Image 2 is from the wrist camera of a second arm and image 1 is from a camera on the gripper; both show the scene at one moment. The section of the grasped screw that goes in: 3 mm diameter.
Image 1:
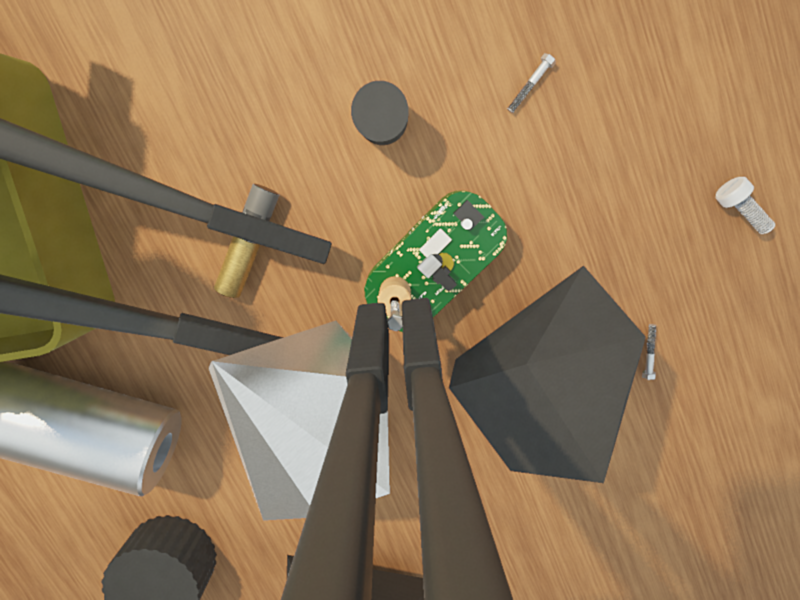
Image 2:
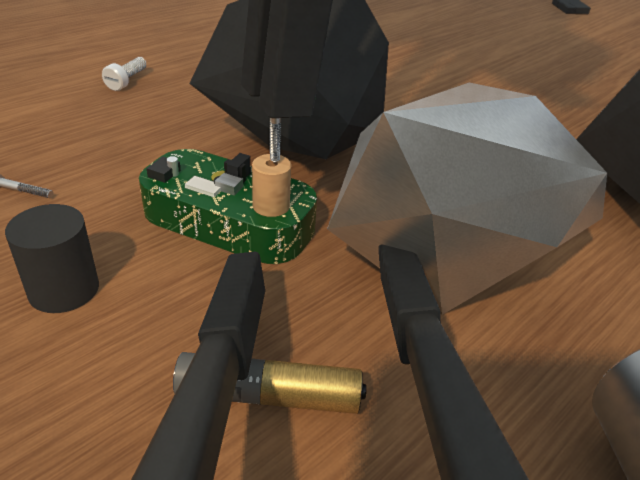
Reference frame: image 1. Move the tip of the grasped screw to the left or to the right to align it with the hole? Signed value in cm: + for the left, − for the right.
0.0

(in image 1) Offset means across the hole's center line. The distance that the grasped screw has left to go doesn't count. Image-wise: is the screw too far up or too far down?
Too far down
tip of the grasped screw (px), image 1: (394, 304)
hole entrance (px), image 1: (394, 301)
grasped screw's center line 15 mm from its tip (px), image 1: (395, 316)
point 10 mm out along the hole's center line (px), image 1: (394, 308)
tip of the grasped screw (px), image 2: (274, 159)
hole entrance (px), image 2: (271, 163)
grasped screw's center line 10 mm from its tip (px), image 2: (275, 128)
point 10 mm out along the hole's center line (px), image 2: (272, 132)
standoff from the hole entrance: 0.1 cm
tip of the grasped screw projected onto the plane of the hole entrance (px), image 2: (274, 162)
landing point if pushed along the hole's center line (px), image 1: (394, 304)
